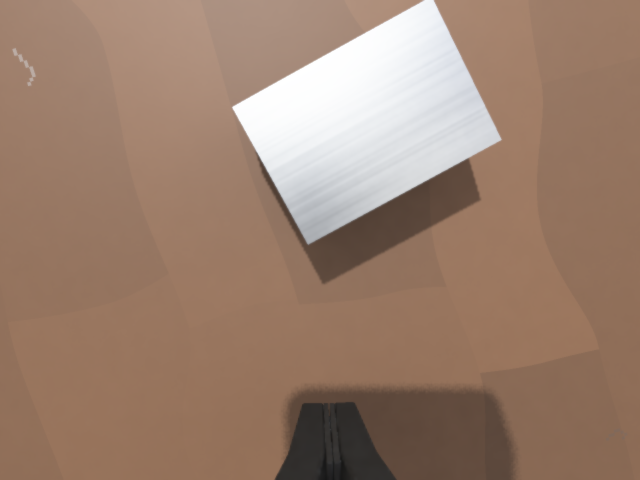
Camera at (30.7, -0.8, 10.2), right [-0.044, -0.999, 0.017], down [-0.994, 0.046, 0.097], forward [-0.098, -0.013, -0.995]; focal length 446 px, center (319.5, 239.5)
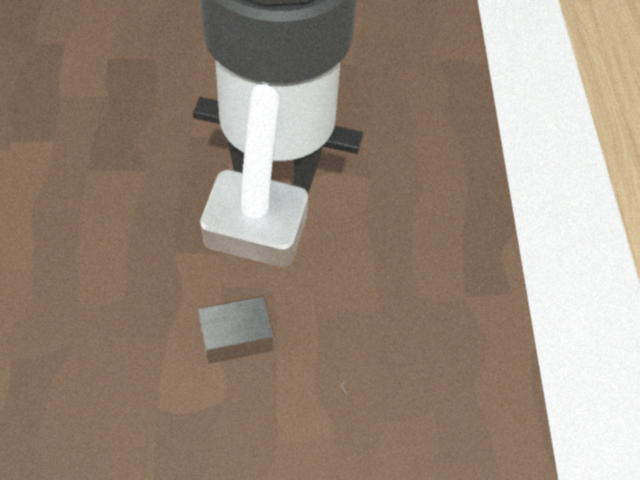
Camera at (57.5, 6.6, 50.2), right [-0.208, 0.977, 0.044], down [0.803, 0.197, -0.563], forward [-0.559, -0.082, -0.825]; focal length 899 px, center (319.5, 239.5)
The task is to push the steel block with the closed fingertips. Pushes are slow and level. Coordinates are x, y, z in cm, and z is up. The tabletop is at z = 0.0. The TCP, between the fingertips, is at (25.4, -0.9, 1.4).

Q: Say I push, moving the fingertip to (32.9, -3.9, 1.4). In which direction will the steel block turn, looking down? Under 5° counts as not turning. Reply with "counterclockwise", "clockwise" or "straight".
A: counterclockwise
